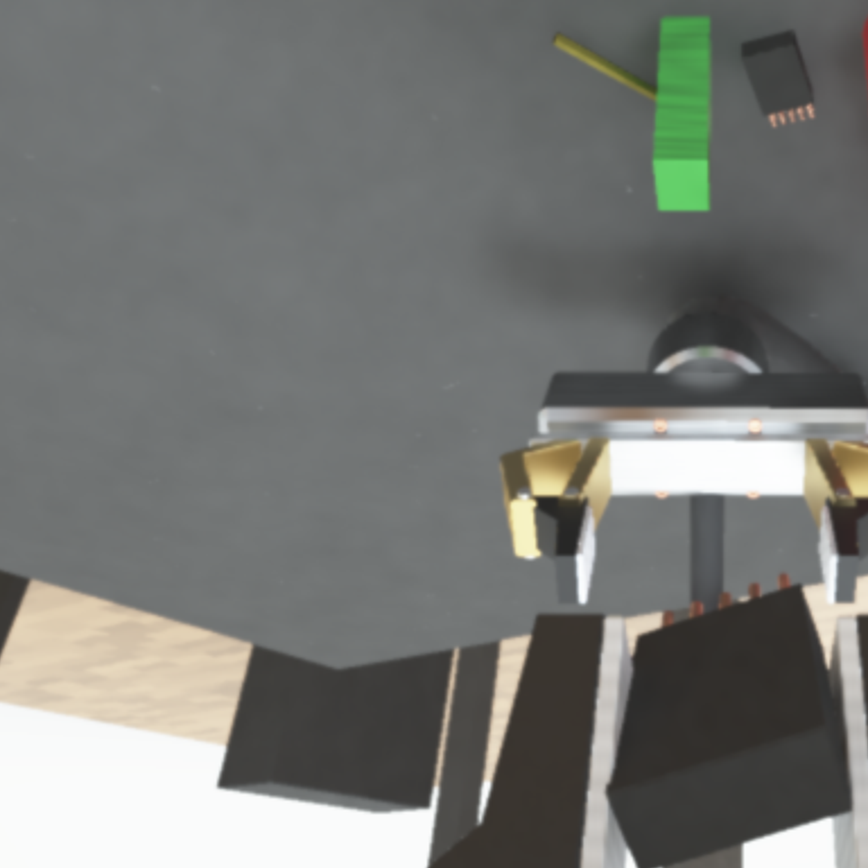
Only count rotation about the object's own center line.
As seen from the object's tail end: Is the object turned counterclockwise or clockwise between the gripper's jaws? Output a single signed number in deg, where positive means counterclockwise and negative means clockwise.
+19
